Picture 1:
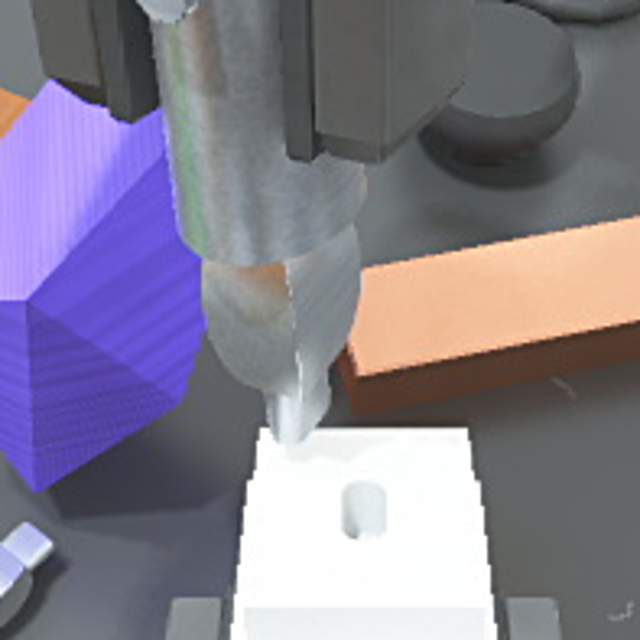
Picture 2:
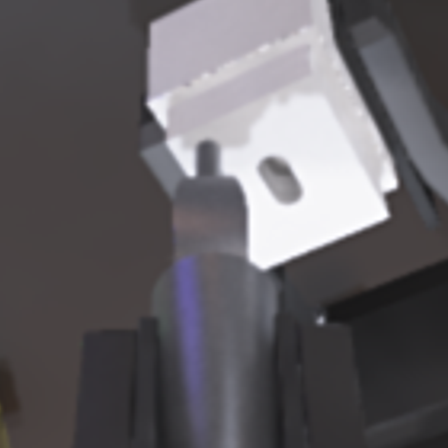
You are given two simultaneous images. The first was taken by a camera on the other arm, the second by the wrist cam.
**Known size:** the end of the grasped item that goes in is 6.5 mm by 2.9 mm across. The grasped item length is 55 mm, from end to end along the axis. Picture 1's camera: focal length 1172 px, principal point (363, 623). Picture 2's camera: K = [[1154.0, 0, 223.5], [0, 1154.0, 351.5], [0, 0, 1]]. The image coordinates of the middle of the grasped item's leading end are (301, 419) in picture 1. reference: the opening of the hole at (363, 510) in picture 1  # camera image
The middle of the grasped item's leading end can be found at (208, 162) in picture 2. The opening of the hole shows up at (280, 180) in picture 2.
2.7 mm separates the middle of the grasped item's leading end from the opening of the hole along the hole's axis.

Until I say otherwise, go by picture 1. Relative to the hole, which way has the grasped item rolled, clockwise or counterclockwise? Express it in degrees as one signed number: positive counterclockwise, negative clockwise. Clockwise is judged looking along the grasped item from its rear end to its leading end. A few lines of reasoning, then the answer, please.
Across its leading end, its midline runs from (284, 414) to (317, 424)
Matched to the hole, that would run from (282, 420) to (319, 418)
So it's rolled about 27° clockwise
Final answer: -27
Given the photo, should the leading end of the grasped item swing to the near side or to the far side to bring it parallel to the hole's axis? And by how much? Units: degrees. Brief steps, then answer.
If it were straight, the grasped item would be seen about 55° from end-on
It's seen about 48° from end-on
Its rear end leans 55 - 48 = 7° to the near side, so its leading end points to the far side
Final answer: Near side, 7°
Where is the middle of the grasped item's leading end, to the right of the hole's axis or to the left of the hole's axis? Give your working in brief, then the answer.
Leading end at (301, 419), hole at (363, 510)
Gap along the axis ≈ 2.7 mm
Pushed straight in, it lands at (302, 448)
Its miss has a component of 59.8 px left
Scale that way ≈ 13.02 px/mm
Offset = 59.8 / 13.02 = 4.6 mm
Final answer: Left
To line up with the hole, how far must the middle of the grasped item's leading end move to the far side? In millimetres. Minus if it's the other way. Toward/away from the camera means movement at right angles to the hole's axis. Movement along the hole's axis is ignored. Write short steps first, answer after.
Picture 1: leading end at (301, 419), hole at (363, 510)
Picture 2: leading end at (208, 162), hole at (280, 180)
Let g be the gap along the axis, d the offset away from picture 1's camera, and s the offset to the right in picture 1
s ≈ -4.6 mm
In picture 1 it looks 6.9 mm out along the axis: 0.77 g + 0.64 d + 0.02 s = 6.9
In picture 2 it looks -2.7 mm out along the axis: 0.59 g - 0.75 d - 0.31 s = -2.7
Solving: g = 2.7 mm, d = 7.6 mm
Final answer: -7.6
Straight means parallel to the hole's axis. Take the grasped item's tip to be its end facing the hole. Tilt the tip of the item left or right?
Left
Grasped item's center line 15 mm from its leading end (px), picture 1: (279, 253)
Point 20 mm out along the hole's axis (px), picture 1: (363, 261)
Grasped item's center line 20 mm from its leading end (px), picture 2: (214, 311)
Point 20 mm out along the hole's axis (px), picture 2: (294, 305)
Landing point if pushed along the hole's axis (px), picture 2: (207, 147)
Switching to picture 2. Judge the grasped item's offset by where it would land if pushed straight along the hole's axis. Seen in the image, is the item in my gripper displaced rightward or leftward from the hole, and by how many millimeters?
Leftward, 7.5 mm
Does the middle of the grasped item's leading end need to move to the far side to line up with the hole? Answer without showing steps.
Yes
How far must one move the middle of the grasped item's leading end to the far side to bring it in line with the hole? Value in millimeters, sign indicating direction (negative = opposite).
5.0
